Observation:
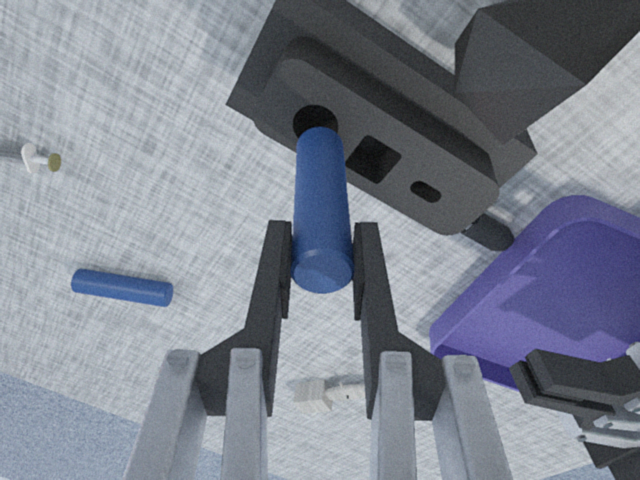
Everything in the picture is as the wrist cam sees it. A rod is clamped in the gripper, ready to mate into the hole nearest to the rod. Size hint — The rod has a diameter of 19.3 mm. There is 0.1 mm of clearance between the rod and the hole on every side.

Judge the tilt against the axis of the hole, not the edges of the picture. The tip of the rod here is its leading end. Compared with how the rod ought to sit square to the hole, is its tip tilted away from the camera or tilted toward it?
Away from the camera
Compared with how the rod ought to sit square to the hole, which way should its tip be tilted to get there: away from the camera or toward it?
Toward it
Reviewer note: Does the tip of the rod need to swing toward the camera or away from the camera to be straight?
The tip needs to swing 1.9° toward the camera.
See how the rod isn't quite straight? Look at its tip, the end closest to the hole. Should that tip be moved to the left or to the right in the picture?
Right
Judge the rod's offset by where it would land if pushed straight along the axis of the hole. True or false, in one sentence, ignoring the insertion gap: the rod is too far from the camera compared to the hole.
True, it is too far from the camera.
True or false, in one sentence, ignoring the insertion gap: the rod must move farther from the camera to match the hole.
False, it must not move farther from the camera.
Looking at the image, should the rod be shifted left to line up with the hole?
Yes
